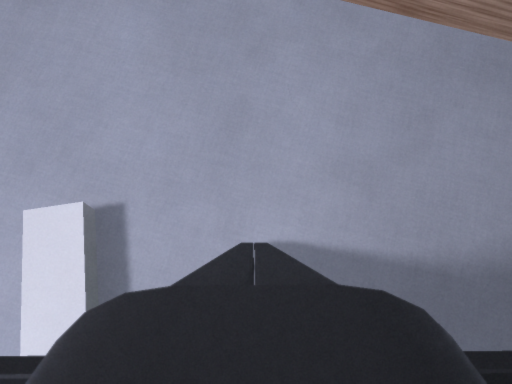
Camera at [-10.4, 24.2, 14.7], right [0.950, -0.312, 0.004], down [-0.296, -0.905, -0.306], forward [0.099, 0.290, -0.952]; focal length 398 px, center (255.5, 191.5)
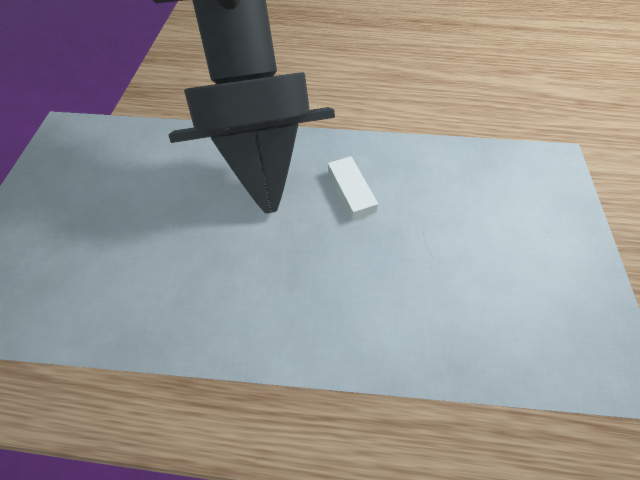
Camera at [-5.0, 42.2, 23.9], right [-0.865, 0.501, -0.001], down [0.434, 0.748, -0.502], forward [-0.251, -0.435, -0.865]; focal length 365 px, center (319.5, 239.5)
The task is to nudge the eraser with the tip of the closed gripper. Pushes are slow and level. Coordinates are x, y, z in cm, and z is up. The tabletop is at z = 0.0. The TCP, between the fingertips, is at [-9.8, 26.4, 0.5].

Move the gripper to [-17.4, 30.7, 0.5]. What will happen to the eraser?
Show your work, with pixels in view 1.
The push goes from [254, 254] to [21, 207].
In view 1, it goes mostly left.
The center of mass is at [61, 281].
The push's line passes above the center of mass.
Pushing left, above the center of mass, turns it counterclockwise.
Answer: It slides, and turns counterclockwise by about 50° (seen from above).
